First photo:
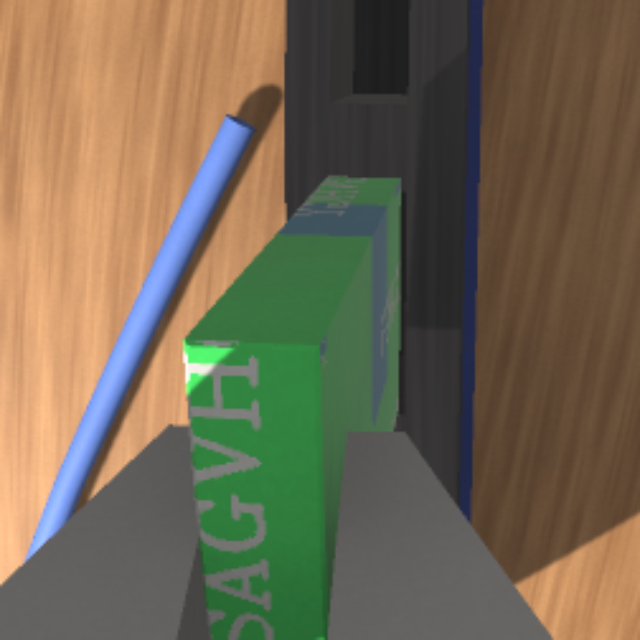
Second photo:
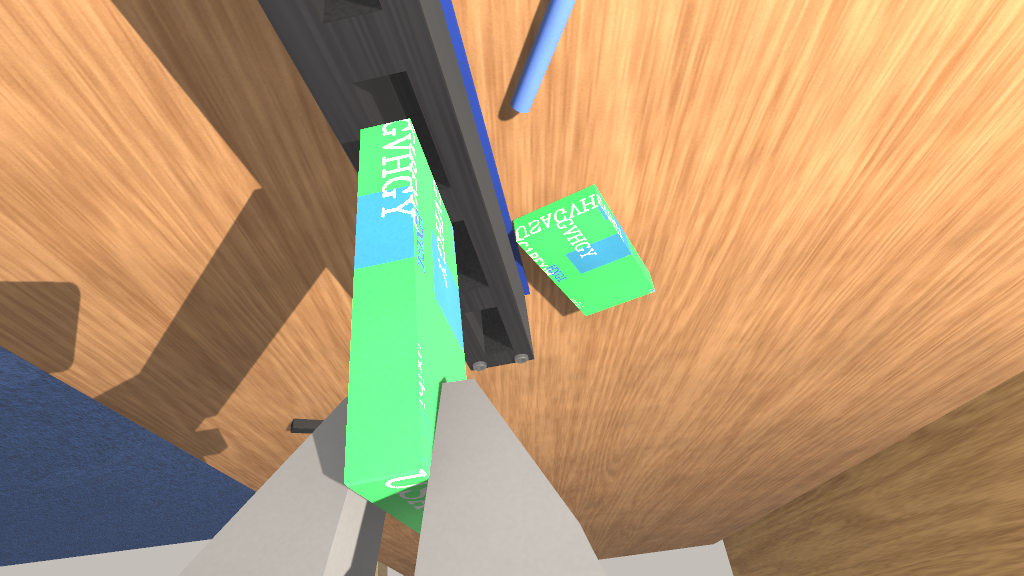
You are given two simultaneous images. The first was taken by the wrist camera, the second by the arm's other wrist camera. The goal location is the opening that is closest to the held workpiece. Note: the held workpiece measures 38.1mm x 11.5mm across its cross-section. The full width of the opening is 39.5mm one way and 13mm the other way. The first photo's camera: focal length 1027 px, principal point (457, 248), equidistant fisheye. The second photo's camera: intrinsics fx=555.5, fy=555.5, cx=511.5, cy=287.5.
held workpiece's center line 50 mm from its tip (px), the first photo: (314, 415)
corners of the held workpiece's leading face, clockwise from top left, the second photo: (363, 129), (408, 118), (451, 226), (414, 234)

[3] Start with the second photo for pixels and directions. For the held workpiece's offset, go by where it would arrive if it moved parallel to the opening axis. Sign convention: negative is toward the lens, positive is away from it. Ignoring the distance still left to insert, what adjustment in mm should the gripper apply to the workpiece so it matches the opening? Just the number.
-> -4.4

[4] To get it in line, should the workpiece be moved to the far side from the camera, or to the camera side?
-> To the camera side, 4.4 mm.
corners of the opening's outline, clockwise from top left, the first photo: (329, 190), (406, 191), (404, 414), (331, 412)

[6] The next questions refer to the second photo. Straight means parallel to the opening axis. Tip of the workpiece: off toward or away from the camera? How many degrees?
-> Away, 3°
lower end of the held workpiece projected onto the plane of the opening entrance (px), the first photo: (370, 279)
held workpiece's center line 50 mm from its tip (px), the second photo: (417, 355)
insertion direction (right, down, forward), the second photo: [-0.12, -0.83, 0.54]
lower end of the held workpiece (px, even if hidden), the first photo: (364, 294)
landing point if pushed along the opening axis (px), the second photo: (411, 154)

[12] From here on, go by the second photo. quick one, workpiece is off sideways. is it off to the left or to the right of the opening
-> to the right

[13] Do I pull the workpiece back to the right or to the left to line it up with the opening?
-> left
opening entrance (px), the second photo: (406, 141)
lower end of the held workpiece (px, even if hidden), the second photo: (411, 182)
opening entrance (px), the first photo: (367, 305)
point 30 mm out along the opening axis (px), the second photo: (408, 232)
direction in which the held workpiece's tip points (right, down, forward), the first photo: [0.03, -0.24, 0.97]

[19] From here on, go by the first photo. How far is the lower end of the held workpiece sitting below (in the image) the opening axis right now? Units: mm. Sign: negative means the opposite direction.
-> -4.4

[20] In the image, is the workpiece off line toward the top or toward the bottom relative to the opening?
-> Toward the top
